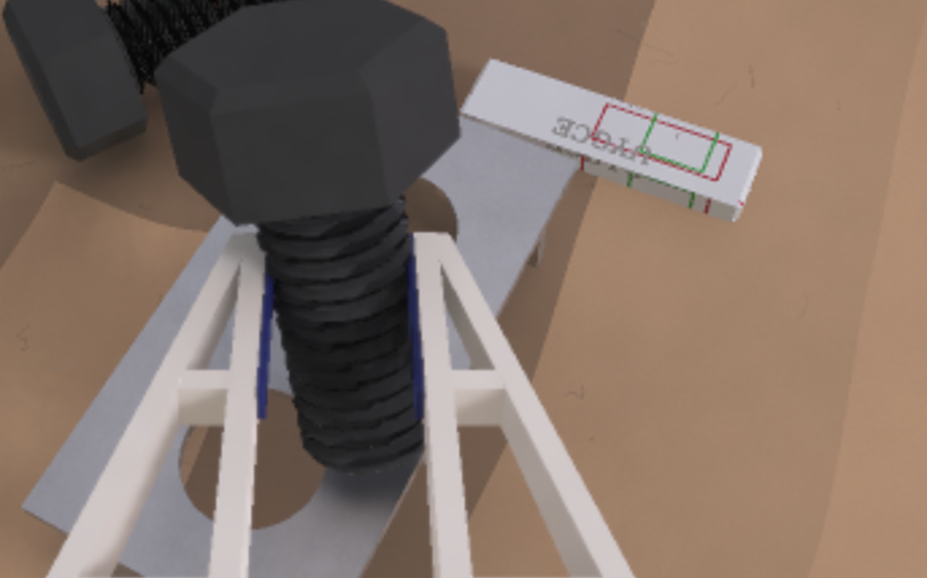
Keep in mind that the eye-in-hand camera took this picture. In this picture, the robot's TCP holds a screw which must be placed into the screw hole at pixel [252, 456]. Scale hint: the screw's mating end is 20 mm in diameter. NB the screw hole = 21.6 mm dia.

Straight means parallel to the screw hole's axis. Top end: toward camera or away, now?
away

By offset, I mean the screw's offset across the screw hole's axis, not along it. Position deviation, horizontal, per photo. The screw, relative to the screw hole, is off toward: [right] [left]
Right

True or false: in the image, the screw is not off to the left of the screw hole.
True

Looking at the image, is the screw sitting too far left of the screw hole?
No
